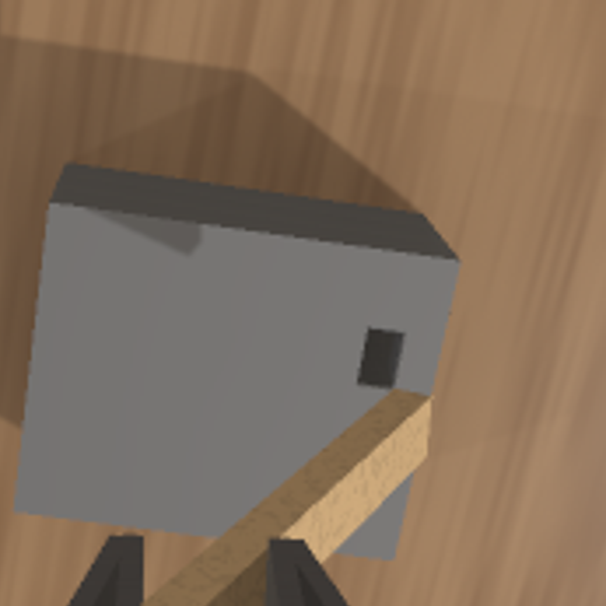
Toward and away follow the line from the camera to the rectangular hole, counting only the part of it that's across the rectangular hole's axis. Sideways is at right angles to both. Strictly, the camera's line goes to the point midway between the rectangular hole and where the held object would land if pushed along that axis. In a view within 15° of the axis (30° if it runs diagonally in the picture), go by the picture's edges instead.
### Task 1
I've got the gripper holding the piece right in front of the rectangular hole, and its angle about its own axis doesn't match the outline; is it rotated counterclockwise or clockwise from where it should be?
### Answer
It's rotated 7° counterclockwise from where it should be.

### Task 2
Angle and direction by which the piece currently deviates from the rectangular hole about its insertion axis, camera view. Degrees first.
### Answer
7° counterclockwise

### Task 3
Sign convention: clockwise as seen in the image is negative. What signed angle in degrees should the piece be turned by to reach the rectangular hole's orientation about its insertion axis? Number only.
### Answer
-7

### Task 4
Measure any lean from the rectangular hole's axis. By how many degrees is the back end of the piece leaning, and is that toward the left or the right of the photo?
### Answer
27°, toward the left.

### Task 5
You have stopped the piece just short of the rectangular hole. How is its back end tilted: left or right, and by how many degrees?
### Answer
Left, 27°
